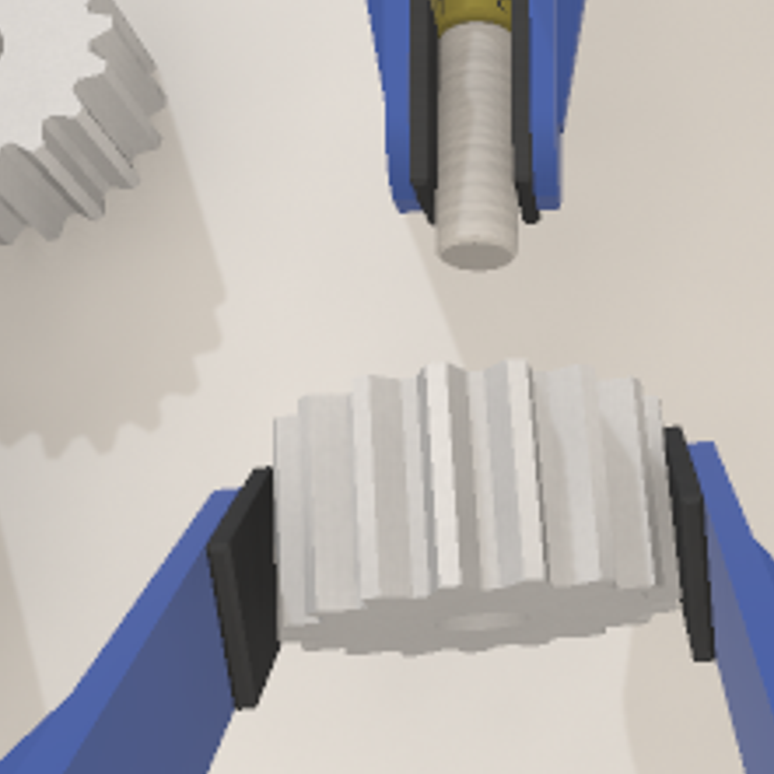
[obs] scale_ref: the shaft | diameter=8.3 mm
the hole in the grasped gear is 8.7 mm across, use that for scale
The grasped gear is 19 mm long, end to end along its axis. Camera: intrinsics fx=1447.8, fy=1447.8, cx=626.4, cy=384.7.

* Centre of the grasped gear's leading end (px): [469, 425]
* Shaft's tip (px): [476, 257]
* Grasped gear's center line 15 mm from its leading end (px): [480, 581]
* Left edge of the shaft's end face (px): [441, 256]
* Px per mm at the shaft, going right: 9.9
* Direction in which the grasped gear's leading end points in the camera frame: [-0.10, -0.94, 0.31]
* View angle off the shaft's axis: 67 degrees
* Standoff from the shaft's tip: 18.9 mm
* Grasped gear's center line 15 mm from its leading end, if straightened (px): [467, 582]
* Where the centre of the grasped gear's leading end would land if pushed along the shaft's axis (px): [470, 241]
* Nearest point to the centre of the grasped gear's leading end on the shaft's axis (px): [475, 436]
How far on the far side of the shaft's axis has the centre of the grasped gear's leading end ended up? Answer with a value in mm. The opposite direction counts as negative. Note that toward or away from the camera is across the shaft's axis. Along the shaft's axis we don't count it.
-3.8
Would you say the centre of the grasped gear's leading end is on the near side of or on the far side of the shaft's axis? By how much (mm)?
Near side, 3.8 mm
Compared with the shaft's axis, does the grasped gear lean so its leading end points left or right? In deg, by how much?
Left, 4 degrees
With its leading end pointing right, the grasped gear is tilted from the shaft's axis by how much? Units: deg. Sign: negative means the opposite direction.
-4
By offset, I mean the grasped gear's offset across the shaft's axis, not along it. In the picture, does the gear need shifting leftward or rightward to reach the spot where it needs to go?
It needs shifting rightward.
